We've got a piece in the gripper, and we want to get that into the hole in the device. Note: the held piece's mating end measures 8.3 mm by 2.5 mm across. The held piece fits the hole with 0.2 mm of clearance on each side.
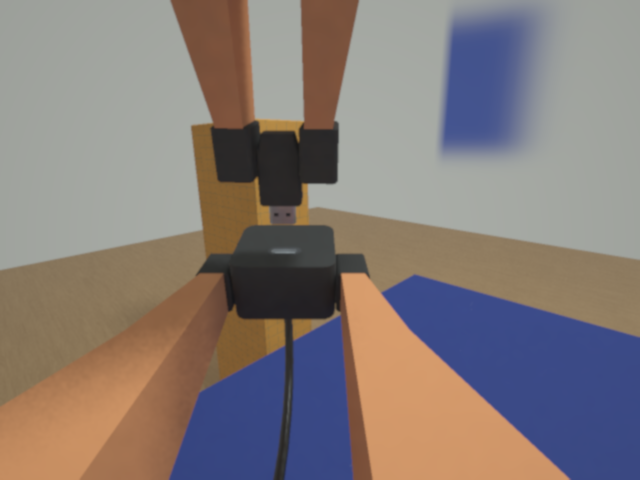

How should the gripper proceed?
It's lined up and straight, so guide it straight in.
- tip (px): (283, 223)
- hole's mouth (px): (284, 250)
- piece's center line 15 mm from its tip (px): (280, 176)
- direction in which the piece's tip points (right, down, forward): [0.00, 0.90, 0.44]
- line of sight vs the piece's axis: 66.7°
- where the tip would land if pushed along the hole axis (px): (284, 250)
